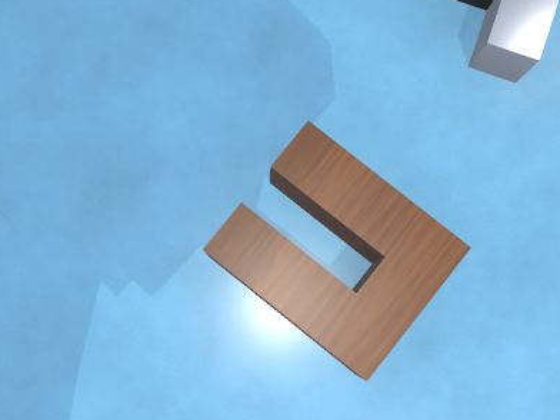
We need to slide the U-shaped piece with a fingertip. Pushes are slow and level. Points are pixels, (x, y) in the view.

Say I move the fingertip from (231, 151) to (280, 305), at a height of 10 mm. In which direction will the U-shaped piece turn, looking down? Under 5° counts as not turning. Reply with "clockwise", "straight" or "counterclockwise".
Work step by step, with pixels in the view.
In the view, it goes mostly down.
The center of mass is at (338, 256).
The push's line passes left of the center of mass.
Pushing down, left of the center of mass, turns it counterclockwise.
Answer: counterclockwise
